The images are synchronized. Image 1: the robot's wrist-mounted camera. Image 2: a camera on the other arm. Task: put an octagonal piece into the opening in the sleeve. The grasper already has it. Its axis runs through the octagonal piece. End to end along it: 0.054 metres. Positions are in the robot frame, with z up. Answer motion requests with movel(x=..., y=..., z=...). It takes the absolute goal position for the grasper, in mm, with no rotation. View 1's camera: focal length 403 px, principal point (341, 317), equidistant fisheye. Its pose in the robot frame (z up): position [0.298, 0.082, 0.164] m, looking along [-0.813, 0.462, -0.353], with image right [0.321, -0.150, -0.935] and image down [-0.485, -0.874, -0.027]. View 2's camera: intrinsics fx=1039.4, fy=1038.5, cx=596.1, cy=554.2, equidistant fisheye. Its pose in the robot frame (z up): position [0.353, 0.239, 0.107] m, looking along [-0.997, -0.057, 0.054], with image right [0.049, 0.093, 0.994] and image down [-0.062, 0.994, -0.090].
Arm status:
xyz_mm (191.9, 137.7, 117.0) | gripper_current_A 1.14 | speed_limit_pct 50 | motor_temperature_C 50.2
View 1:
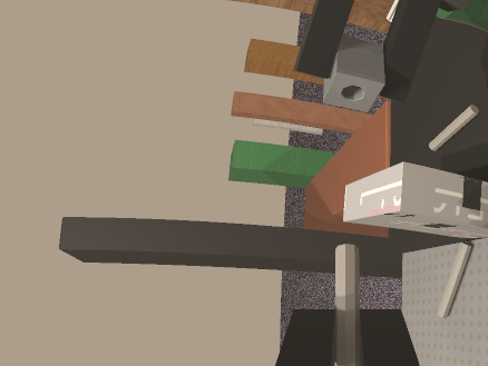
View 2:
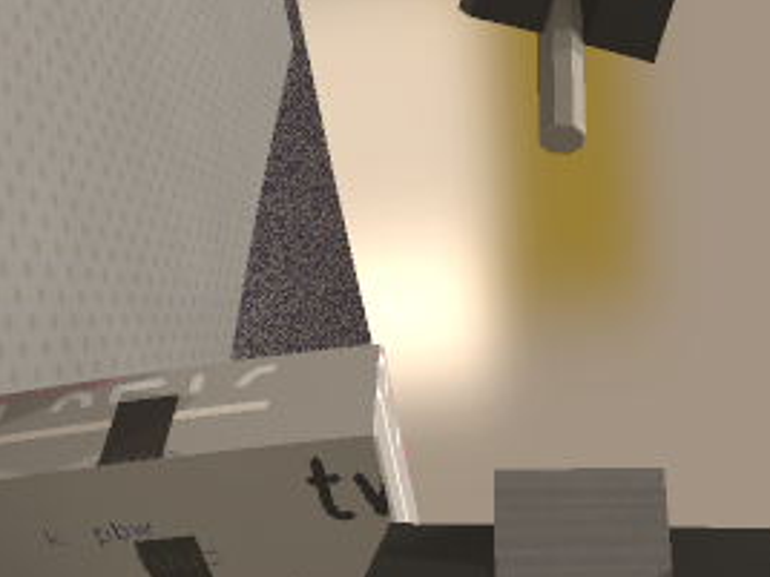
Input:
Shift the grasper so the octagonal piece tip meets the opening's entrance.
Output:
movel(x=217.1, y=199.3, z=112.9)
